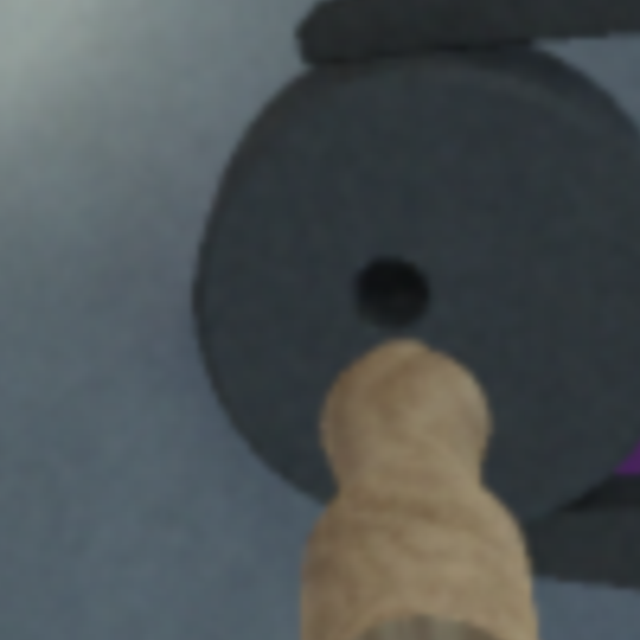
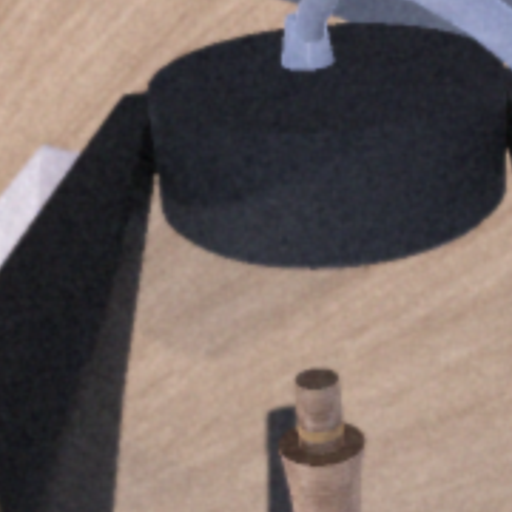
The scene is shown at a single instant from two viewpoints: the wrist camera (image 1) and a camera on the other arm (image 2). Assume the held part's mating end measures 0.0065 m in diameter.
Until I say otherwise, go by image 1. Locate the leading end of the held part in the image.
[402, 379]

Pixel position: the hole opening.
[389, 295]

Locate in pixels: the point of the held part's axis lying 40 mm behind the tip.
[415, 586]

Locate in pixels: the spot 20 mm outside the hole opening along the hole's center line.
[381, 371]

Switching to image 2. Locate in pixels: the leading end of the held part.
[316, 378]

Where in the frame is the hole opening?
[316, 184]

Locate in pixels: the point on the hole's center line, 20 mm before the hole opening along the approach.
[326, 318]

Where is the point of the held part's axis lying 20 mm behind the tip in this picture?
[326, 496]

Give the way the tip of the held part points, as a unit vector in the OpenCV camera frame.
[-0.08, -0.93, -0.35]

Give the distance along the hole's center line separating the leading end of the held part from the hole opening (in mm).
28.2 mm

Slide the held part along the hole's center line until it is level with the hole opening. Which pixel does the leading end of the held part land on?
[301, 191]

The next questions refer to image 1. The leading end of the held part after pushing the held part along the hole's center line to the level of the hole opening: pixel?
[411, 270]

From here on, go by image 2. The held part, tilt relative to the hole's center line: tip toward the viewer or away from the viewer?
away

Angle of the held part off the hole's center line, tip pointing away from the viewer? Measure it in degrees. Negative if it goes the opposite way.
3

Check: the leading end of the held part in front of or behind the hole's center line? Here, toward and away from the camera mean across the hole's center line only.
in front
